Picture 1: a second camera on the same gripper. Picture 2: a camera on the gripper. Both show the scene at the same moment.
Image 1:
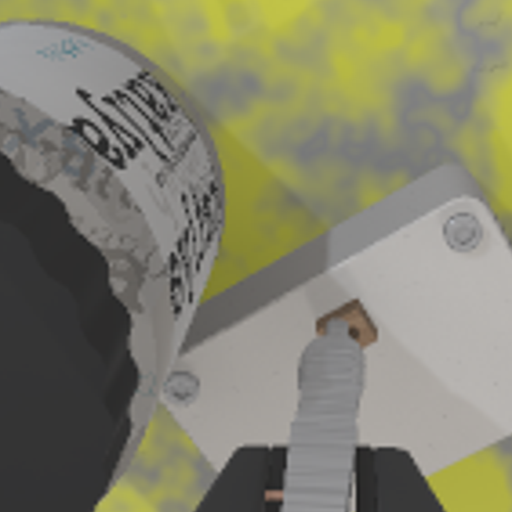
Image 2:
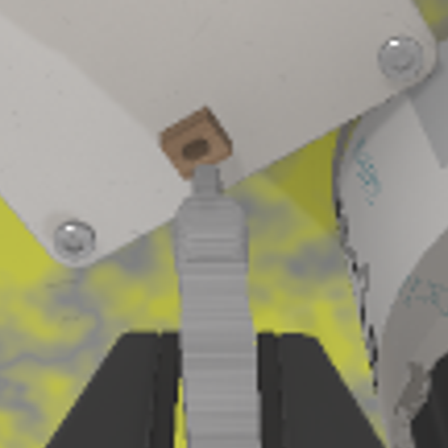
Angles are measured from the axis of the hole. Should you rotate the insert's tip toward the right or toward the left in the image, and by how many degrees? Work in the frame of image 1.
Toward the left, 2°
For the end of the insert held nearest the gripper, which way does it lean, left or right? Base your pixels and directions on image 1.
left
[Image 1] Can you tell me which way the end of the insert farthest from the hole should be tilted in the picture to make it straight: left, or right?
Right
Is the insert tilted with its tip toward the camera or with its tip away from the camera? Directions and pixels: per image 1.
It's tilted 3° with its tip away from the camera.
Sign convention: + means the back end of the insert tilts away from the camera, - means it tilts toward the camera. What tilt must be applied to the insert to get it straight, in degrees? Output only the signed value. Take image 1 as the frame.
+3
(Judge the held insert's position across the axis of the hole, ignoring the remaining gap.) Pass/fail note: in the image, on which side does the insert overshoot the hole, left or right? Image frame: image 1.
Left
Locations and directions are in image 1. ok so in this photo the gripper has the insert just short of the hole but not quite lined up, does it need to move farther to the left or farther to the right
farther to the right
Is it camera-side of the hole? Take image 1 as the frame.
Yes.
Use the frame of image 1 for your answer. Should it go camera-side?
No.
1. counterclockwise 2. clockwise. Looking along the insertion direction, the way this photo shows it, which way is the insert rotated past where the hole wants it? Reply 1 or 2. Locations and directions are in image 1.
2
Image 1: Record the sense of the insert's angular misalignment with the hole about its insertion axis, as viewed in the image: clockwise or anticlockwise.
clockwise
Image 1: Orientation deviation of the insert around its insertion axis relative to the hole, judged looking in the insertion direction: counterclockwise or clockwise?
clockwise
